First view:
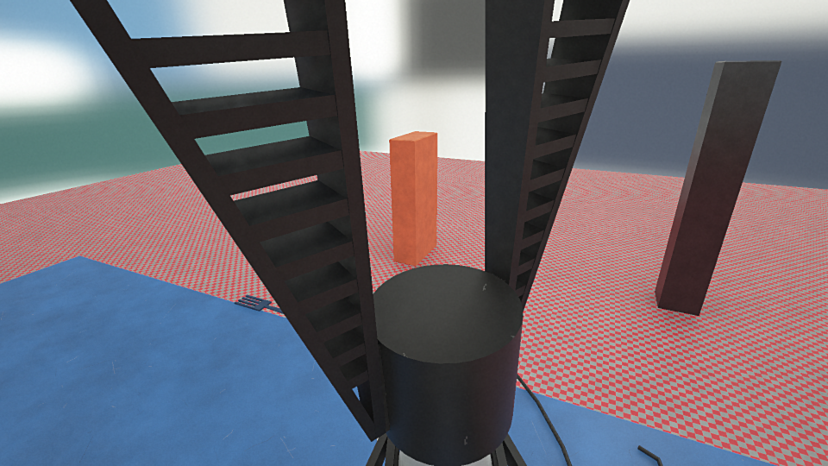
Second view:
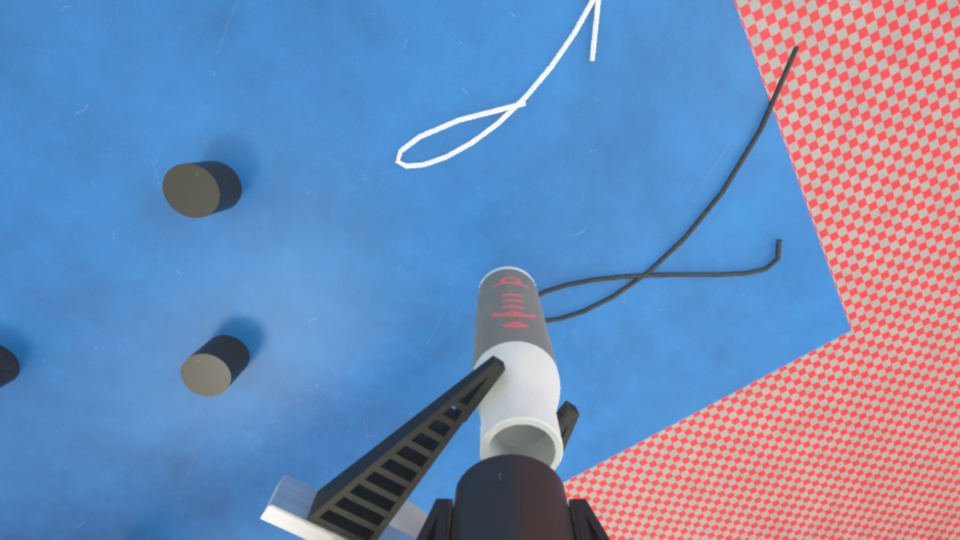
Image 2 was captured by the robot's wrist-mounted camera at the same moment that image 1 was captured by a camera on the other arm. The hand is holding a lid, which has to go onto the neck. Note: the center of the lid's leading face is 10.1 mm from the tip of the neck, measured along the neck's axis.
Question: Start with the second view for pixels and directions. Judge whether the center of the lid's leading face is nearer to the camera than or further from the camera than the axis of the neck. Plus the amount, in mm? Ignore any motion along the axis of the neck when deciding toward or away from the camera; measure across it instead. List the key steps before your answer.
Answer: The second view: leading end at [510, 497], neck at [521, 452]
The first view: leading end at [445, 402], neck at [443, 409]
Let g be the gap along the axis, d the offset away from the second view's camera, and s the offset to the right in the second view
s ≈ -3.8 mm
In the second view it looks 10.3 mm out along the axis: 0.66 g + 0.75 d + 0.02 s = 10.3
In the first view it looks 1.3 mm out along the axis: 0.62 g - 0.59 d + 0.52 s = 1.3
Solving: g = 10.0 mm, d = 5.0 mm
Final answer: further, 5.0 mm
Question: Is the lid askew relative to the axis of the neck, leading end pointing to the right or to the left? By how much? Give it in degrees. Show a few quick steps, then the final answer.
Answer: Leading end at [510, 497]
10 mm back along its center line: [511, 532]
If it were straight, that would be at [511, 532]
The difference has a component of 0.0 px to the right
At about 4.34 px/mm, that's 0.0 / 4.34 = 0.0 mm
Its tail end leans asin(0.0 / 10) = 0° that way
Final answer: 0°
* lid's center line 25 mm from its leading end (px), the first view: [443, 308]
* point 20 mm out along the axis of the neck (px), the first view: [442, 346]
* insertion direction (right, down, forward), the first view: [0.04, 0.88, 0.47]
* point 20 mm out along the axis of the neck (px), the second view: [527, 515]
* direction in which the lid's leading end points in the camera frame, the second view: [0.01, -0.34, 0.94]
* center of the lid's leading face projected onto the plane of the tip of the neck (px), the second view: [508, 467]
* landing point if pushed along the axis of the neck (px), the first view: [445, 433]
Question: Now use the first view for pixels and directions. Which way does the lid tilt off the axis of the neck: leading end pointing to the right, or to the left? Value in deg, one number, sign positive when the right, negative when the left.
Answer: 0
